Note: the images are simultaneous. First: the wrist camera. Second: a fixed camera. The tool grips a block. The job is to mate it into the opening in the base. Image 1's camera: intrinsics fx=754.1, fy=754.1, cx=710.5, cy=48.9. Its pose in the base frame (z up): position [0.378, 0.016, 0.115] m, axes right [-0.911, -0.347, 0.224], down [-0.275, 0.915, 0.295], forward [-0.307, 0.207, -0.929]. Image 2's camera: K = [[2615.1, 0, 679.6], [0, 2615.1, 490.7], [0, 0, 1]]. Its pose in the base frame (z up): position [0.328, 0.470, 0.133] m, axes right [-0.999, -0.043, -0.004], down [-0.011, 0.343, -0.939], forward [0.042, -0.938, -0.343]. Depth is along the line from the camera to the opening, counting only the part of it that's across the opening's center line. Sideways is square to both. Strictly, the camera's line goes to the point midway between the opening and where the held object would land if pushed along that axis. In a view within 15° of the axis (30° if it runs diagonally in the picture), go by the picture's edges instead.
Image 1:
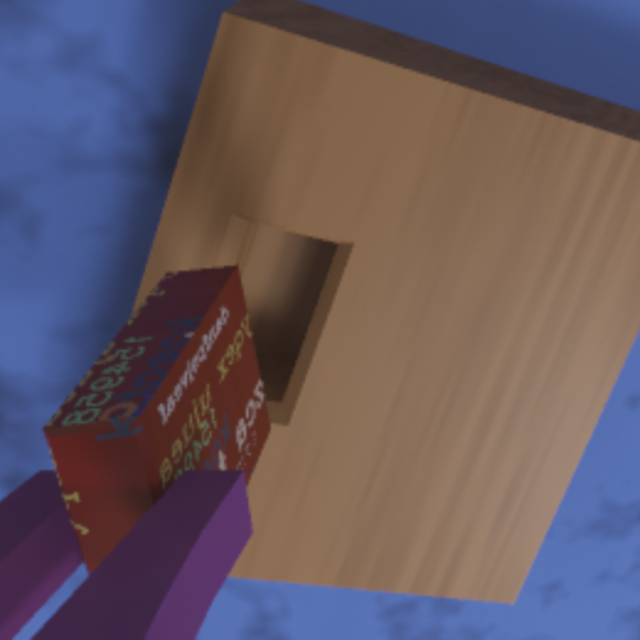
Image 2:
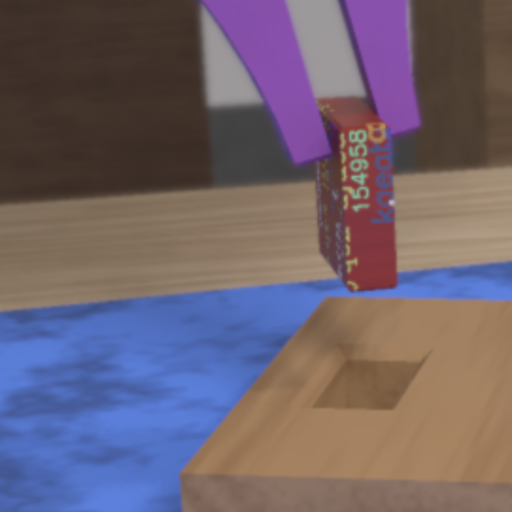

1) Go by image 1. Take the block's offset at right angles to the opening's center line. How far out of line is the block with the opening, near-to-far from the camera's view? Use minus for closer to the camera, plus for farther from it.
-6 mm
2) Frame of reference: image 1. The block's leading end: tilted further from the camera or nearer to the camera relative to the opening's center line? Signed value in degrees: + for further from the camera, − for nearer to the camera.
0
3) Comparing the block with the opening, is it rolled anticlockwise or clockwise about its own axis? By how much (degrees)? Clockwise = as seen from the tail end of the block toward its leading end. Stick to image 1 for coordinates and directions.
anticlockwise, 23 degrees
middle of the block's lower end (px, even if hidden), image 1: (222, 351)
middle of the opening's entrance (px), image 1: (261, 325)
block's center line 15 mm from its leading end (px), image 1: (167, 448)
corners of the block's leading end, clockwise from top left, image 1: (174, 273), (235, 266), (267, 423), (211, 431)
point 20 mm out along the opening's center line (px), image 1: (204, 434)
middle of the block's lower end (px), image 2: (357, 271)
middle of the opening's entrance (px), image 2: (363, 375)
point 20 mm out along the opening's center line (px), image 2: (357, 247)
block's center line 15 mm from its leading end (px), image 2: (352, 174)
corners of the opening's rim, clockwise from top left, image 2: (345, 347), (420, 349), (383, 405), (303, 403)
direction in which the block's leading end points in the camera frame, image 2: [0.01, 0.94, 0.34]
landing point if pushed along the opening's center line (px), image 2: (362, 362)
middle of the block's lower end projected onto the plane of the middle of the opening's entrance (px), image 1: (261, 282)
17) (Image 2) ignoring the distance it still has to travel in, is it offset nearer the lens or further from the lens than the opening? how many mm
further from the lens, 7 mm
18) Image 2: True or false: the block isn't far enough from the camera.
False
